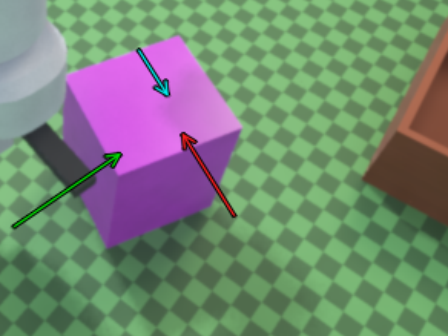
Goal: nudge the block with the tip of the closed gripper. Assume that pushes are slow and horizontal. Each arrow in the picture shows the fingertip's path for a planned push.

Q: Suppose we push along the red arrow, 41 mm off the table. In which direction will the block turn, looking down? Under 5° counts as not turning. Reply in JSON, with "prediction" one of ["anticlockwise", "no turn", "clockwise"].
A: {"prediction": "anticlockwise"}
